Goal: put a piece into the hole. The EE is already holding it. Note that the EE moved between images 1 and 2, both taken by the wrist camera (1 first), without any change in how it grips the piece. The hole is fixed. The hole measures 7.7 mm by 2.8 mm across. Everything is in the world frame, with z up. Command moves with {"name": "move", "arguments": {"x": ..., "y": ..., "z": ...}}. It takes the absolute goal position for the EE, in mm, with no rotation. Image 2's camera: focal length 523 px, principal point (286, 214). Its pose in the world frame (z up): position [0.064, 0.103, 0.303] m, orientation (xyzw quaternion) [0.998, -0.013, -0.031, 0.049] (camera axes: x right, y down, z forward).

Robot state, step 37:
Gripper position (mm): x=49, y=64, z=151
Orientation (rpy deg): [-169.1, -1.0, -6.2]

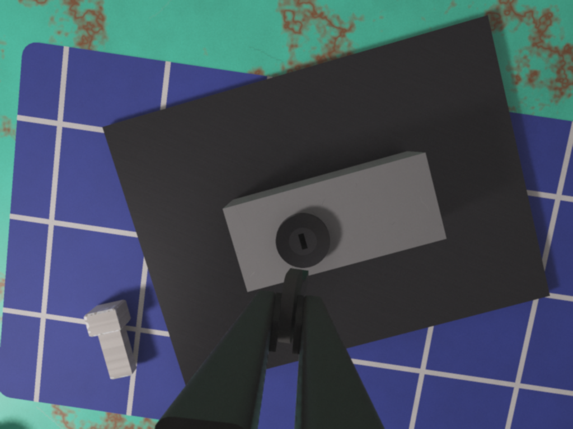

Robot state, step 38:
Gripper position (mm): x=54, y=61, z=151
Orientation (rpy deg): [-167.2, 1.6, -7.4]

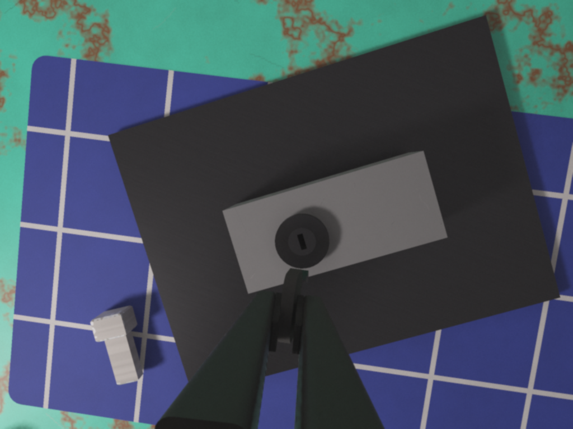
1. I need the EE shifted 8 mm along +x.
{"name": "move", "arguments": {"x": 62, "y": 61, "z": 151}}

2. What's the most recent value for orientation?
[-167.2, 1.6, -7.4]

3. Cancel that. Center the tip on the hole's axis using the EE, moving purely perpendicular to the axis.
{"name": "move", "arguments": {"x": 51, "y": 67, "z": 151}}
